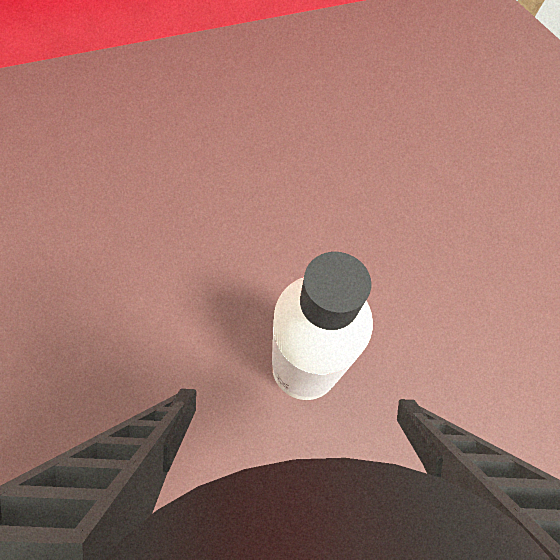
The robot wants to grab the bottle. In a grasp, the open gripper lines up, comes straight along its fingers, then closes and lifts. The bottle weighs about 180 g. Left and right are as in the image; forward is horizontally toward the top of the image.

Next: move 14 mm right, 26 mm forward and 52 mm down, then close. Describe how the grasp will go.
It slips out as the fingers close.
